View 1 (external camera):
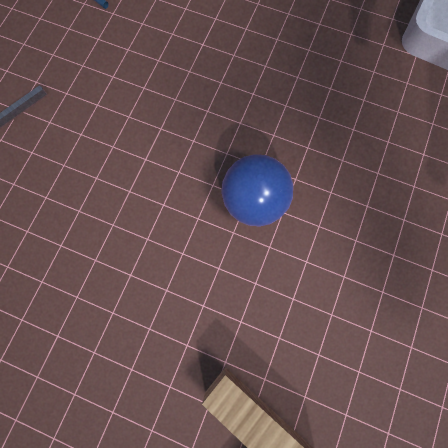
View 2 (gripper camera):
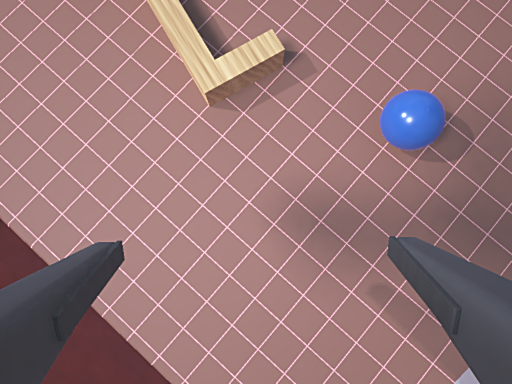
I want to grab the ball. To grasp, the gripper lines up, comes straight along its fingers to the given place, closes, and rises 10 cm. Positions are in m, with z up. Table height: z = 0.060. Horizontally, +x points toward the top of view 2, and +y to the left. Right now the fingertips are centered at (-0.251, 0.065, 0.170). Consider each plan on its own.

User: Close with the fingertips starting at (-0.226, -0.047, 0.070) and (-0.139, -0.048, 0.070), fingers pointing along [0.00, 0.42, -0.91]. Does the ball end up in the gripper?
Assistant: No.

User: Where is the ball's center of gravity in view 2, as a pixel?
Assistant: (411, 120)

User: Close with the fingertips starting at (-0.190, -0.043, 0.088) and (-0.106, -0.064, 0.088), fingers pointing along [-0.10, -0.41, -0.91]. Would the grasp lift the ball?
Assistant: No.

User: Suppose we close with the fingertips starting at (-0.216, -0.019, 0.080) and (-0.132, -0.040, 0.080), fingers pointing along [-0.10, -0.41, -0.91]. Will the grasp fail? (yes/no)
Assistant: no

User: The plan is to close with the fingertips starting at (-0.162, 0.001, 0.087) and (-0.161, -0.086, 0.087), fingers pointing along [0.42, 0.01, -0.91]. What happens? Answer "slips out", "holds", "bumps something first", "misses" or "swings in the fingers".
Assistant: slips out

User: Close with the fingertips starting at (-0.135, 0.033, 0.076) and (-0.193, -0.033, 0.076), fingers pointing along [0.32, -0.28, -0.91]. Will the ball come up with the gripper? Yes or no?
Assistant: No

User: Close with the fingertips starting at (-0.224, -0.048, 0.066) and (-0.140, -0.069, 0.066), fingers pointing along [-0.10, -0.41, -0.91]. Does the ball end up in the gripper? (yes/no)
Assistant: no

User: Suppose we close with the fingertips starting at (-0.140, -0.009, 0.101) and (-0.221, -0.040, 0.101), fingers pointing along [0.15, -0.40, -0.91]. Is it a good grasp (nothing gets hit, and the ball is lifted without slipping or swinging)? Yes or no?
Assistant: No

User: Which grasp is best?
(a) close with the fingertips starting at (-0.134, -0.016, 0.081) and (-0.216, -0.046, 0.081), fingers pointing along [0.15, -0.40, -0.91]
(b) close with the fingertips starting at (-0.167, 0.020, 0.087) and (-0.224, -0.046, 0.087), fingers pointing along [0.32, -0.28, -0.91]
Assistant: (a)

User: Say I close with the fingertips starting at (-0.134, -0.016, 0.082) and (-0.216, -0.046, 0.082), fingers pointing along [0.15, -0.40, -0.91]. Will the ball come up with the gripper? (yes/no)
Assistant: yes

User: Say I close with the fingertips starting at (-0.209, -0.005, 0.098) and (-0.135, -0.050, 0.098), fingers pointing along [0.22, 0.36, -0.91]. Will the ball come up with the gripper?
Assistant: No

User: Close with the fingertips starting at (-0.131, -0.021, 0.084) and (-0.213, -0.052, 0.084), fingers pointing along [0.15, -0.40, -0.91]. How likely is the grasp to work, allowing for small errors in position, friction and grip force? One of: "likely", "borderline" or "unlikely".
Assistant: likely
